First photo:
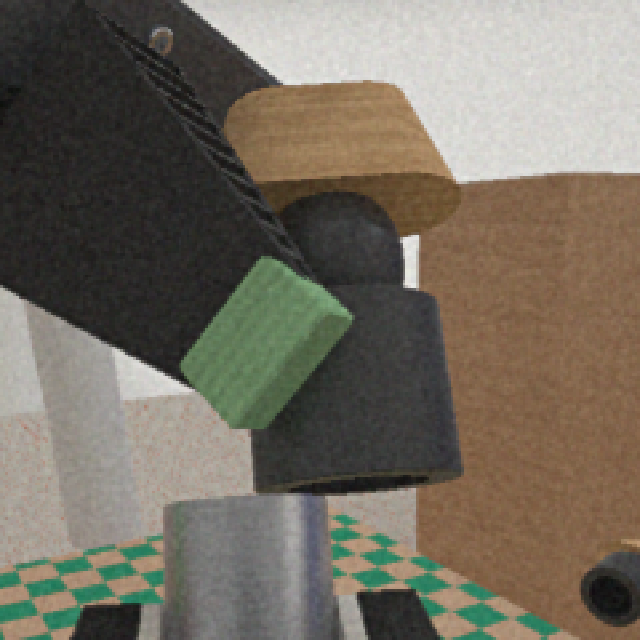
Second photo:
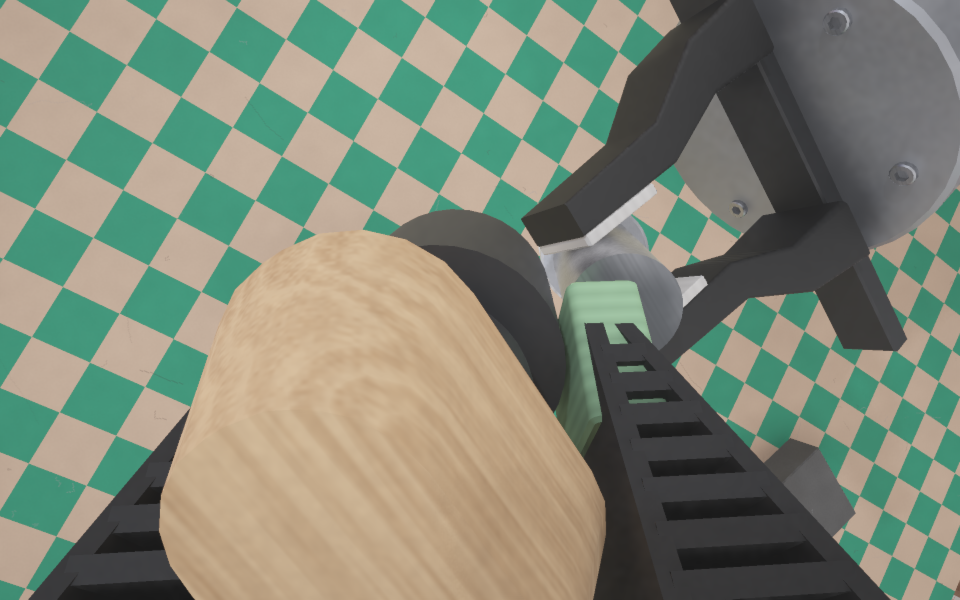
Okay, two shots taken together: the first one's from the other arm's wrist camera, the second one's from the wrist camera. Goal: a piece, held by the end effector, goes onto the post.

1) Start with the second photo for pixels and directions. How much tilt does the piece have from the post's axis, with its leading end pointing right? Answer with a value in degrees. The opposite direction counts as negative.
-0.9
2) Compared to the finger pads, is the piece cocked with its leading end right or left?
right
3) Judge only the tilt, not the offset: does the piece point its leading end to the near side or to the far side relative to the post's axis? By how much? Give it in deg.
near side, 1.1 degrees
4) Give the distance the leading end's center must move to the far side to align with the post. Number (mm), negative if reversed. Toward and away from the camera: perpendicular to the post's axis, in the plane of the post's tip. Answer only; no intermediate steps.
6
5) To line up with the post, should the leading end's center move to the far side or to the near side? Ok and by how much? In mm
far side, 6 mm
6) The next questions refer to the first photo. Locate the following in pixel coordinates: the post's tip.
(245,503)
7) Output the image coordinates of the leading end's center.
(357,485)
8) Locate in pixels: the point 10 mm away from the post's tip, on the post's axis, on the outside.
(240,417)
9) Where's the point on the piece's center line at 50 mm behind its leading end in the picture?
(322,170)
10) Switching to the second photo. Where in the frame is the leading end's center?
(457,301)
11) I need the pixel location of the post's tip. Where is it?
(624,309)
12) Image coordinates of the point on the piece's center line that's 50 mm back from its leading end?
(403,507)
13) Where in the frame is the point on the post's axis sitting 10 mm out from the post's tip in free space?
(636,330)
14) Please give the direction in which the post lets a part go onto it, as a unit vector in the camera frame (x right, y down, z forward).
[0.06, -0.29, 0.95]
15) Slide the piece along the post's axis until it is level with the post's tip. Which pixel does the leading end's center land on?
(459,295)
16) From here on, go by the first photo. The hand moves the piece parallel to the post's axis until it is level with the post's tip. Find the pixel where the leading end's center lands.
(360,512)
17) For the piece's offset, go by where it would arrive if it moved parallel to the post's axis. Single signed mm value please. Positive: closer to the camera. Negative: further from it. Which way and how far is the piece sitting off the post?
-23
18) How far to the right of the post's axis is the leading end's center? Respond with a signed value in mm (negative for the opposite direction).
14
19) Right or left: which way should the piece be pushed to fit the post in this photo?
It should be pushed to the left.
